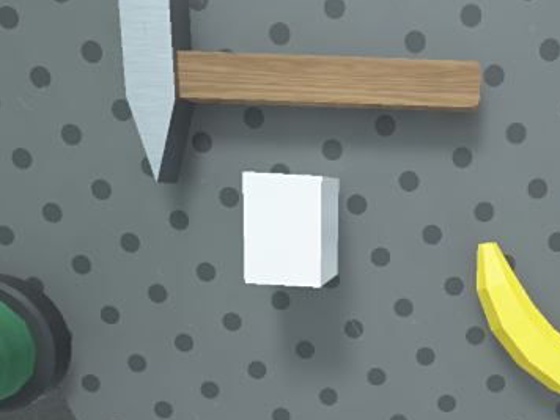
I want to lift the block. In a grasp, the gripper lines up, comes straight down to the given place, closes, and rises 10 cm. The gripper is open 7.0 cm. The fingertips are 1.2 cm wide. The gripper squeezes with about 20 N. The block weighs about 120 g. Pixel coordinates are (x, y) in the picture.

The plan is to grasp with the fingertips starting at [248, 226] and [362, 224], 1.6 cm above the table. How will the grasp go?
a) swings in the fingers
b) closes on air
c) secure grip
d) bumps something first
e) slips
c
